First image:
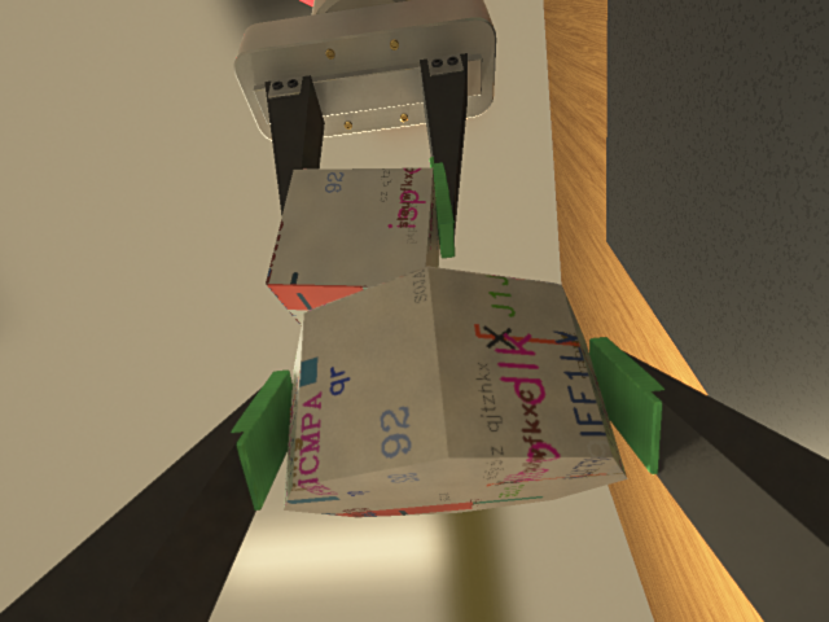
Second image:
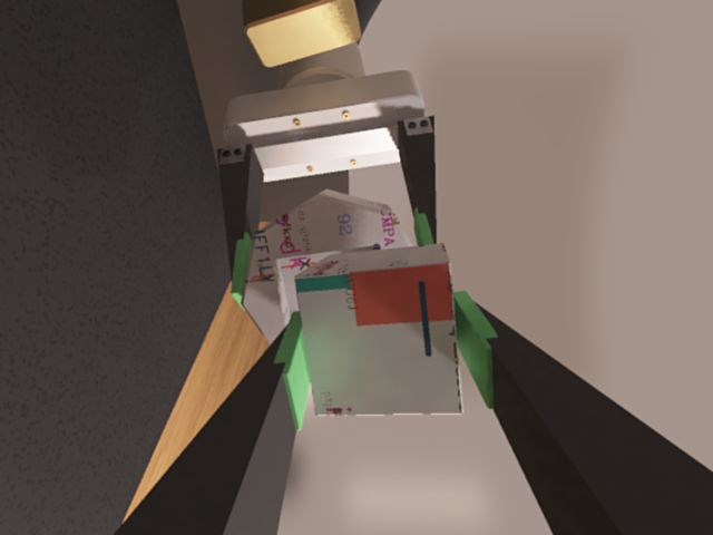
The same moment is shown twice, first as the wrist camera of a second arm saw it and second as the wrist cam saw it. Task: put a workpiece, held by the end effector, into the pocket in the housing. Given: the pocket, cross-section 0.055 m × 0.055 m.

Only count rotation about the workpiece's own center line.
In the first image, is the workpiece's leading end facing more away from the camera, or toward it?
toward

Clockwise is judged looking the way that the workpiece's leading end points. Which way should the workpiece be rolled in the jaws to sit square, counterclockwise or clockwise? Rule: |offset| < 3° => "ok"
ok
